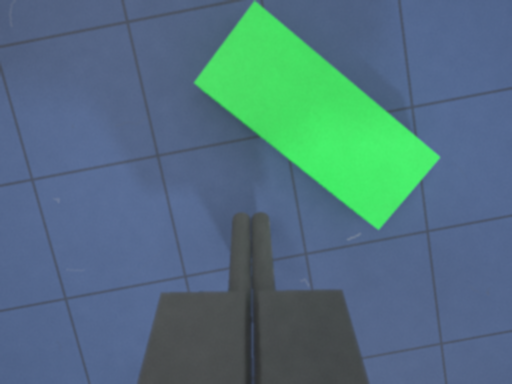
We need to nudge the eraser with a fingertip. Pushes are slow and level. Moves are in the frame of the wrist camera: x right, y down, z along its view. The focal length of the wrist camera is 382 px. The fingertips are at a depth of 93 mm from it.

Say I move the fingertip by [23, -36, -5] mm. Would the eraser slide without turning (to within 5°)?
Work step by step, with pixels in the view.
The push goes from [251, 245] to [349, 94].
In the view, it goes mostly up.
The center of mass is at [315, 121].
The push's line passes right of the center of mass.
Pushing up, right of the center of mass, turns it counterclockwise.
Answer: No

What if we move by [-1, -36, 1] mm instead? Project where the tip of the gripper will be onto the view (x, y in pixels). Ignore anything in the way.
[246, 97]
